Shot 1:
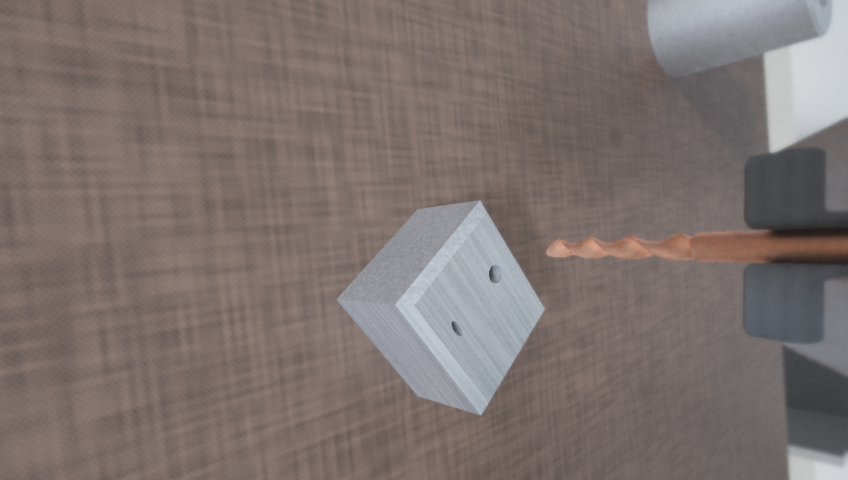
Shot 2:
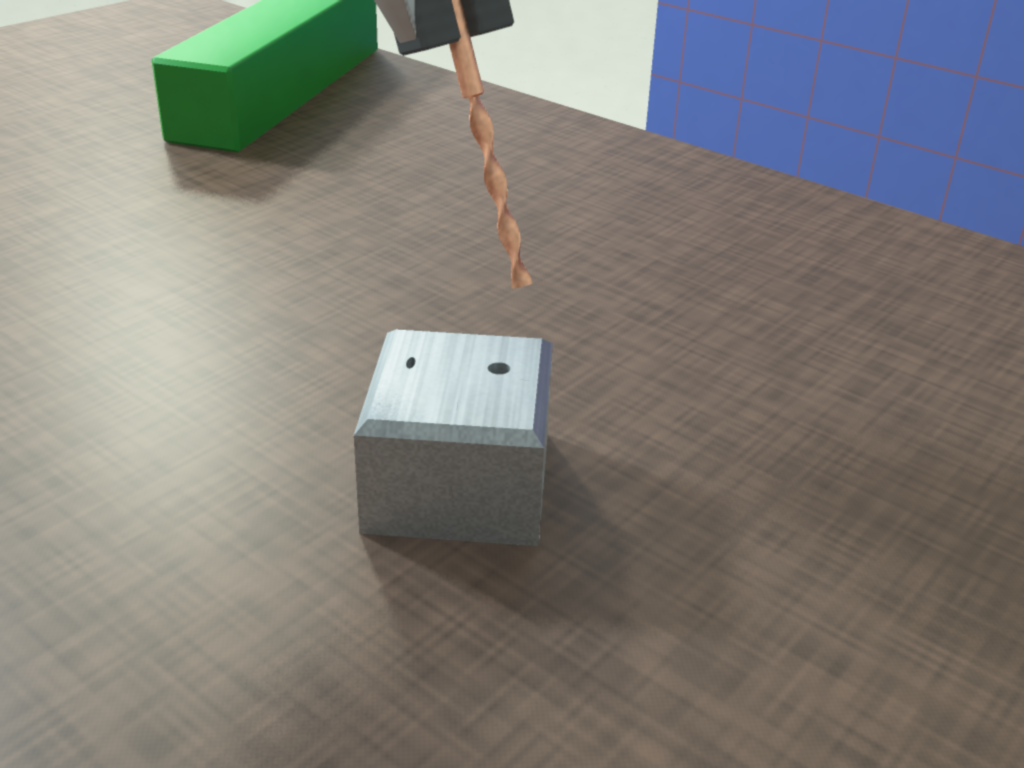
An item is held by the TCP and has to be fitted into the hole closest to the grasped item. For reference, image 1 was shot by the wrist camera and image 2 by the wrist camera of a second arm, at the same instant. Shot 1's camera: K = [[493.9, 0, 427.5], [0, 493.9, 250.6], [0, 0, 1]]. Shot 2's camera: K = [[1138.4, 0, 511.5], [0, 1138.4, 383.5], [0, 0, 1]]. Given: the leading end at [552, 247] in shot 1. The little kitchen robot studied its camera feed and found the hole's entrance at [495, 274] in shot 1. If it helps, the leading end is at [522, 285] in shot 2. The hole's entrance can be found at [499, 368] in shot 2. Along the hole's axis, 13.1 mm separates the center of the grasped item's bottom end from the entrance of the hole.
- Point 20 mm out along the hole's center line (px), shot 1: [589, 275]
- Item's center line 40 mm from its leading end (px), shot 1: [794, 246]
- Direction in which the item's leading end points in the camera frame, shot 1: [-0.34, 0.00, 0.94]
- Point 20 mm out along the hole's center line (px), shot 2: [502, 254]
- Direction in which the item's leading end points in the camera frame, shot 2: [0.24, 0.92, 0.31]
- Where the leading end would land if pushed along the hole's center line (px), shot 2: [519, 358]
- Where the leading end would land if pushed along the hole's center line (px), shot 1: [494, 250]
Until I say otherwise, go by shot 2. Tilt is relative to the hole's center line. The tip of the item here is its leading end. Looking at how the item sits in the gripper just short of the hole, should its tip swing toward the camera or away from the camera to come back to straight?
Its tip should swing 14.2° away from the camera.
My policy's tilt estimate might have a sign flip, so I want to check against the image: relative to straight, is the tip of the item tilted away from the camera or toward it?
The tip is tilted toward the camera.
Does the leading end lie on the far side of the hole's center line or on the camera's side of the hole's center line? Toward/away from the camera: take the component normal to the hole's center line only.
Far side
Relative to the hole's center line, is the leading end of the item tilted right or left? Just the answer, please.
Right
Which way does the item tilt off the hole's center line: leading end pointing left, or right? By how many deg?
Right, 16.0°
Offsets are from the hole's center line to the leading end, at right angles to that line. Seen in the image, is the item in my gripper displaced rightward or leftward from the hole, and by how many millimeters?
Rightward, 3.2 mm
